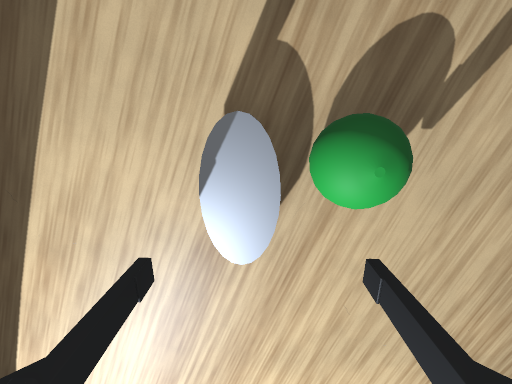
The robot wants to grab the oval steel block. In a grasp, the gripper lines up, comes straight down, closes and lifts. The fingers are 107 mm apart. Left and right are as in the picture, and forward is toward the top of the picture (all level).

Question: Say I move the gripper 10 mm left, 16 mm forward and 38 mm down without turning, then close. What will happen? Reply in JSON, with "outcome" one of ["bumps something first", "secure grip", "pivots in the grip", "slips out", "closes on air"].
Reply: {"outcome": "secure grip"}

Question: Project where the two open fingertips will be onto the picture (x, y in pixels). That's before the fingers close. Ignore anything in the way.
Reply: (159, 211) and (325, 212)
